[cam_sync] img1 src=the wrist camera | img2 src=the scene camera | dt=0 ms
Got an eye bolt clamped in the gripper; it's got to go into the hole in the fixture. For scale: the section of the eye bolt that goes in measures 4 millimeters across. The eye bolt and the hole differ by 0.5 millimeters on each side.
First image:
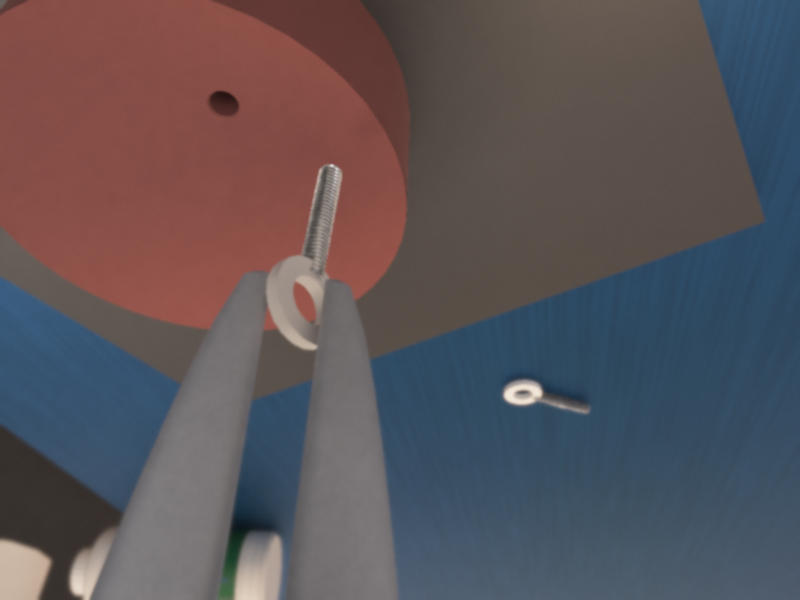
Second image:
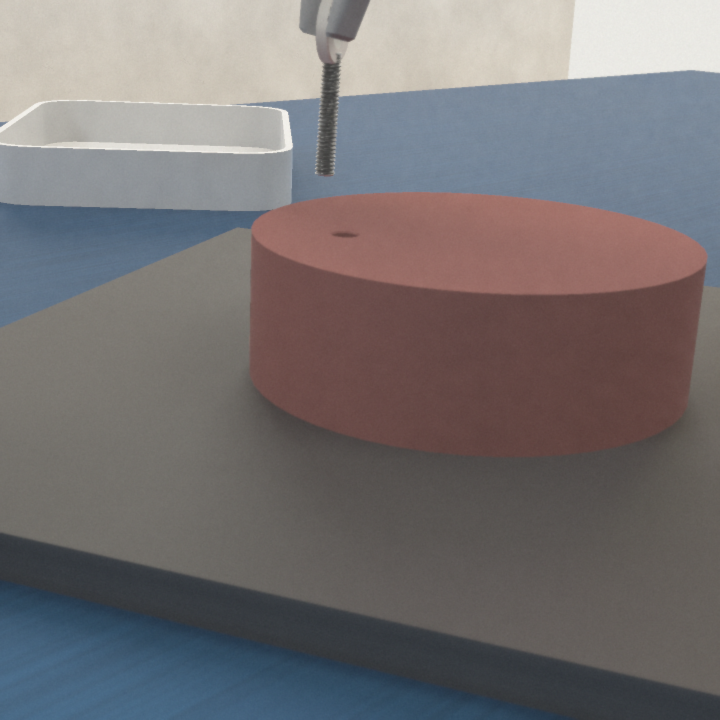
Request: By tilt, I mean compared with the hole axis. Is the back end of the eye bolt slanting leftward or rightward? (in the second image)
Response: It slants rightward.
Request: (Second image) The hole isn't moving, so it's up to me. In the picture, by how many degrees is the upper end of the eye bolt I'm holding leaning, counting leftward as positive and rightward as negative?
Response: -2°
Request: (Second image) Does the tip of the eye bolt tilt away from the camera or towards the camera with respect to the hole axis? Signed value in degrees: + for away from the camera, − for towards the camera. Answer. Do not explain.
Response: 1
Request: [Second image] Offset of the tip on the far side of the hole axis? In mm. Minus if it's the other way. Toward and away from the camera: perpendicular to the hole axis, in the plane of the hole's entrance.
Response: 19.4
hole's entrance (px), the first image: [223, 104]
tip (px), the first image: [331, 172]
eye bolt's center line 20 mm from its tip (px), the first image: [313, 259]
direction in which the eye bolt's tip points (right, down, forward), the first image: [0.07, -0.78, 0.62]
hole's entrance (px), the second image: [345, 234]
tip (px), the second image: [324, 174]
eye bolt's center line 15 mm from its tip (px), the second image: [329, 98]
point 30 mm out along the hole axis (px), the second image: [351, 68]
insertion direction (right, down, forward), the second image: [-0.04, 0.95, 0.31]
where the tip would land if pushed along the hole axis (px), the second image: [323, 212]
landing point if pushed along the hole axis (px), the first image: [335, 144]
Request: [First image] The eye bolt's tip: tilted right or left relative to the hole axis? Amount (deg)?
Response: 1° right
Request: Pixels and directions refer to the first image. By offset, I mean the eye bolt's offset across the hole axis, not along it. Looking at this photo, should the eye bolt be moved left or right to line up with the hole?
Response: It should be moved left.
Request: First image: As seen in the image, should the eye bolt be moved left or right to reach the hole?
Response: Left
